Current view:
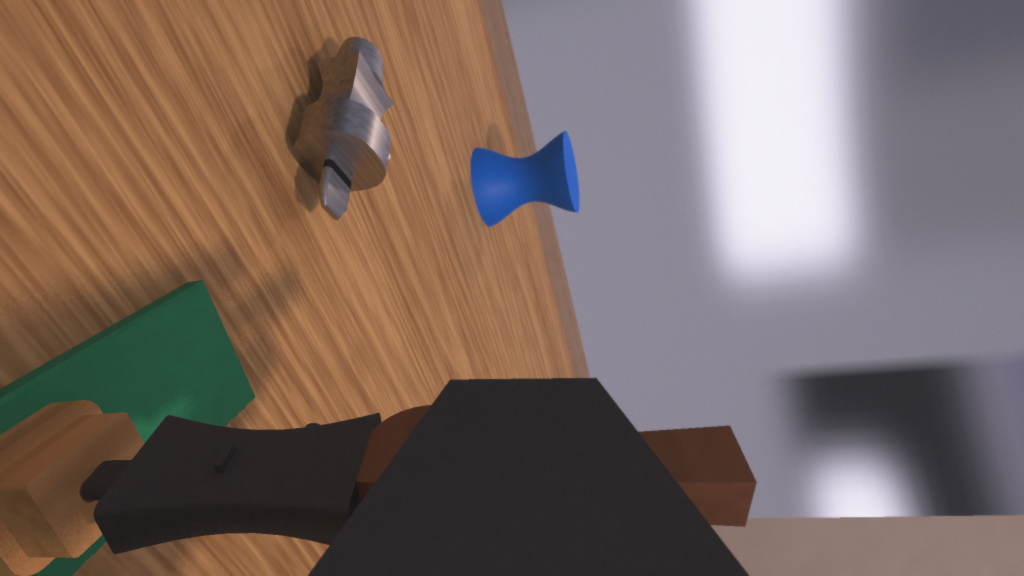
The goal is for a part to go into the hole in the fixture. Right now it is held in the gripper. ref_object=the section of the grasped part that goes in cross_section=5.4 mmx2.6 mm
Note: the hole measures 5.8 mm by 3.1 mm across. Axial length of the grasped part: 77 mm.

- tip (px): (96, 480)
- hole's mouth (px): (101, 480)
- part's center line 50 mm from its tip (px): (507, 476)
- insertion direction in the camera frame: [-0.96, 0.12, 0.27]
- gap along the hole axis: 1 mm
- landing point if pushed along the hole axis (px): (91, 480)
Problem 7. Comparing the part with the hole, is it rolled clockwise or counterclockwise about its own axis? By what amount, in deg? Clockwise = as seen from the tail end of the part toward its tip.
counterclockwise, 5.5°
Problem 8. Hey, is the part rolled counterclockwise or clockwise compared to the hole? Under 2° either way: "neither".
counterclockwise
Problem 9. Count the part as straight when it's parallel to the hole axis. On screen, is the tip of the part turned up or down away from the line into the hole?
up
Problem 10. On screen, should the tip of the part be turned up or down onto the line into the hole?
down
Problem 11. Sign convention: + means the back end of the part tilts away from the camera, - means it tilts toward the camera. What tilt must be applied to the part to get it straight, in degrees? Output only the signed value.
-15.4
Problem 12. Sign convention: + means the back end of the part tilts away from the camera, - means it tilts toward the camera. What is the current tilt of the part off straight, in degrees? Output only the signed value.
+15.4
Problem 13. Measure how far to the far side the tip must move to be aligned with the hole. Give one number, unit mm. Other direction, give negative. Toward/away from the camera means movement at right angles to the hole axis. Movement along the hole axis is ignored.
1
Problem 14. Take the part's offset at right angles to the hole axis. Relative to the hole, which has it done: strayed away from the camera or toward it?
toward
